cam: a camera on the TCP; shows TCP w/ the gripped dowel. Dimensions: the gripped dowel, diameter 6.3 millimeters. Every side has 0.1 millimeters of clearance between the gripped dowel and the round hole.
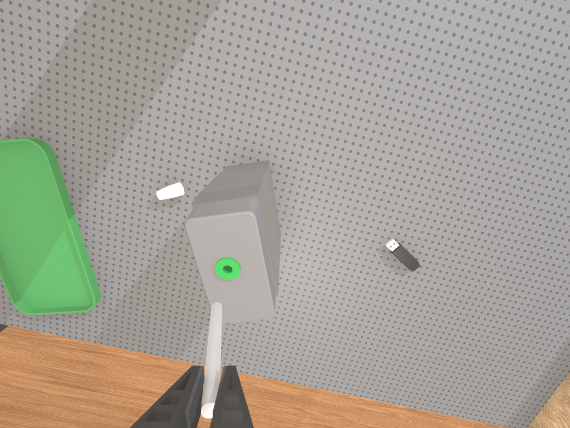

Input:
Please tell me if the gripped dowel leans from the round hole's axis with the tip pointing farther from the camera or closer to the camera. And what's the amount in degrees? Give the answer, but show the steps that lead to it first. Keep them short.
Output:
If it were straight, the gripped dowel would be seen about 44° from end-on
It's seen about 28° from end-on
Its tail end leans 44 - 28 = 16° closer to the camera, so its tip points farther from the camera
So: Farther, 16 deg
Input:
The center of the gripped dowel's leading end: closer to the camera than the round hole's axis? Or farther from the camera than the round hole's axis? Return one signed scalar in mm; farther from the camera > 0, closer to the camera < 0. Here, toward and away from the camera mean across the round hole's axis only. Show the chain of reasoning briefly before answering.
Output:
Tip at (216, 307), round hole at (227, 269)
Gap along the axis ≈ 31.7 mm
Pushed straight in, it lands at (226, 274)
Its miss has a component of 5.3 px farther from the camera
Scale that way ≈ 1.2 px/mm
Offset = 5.3 / 1.2 = 4.4 mm
So: +4.4
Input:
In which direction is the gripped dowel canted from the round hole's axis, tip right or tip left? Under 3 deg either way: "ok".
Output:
Left
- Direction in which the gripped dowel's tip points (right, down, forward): [-0.19, -0.18, 0.97]
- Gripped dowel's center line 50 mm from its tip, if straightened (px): (192, 388)
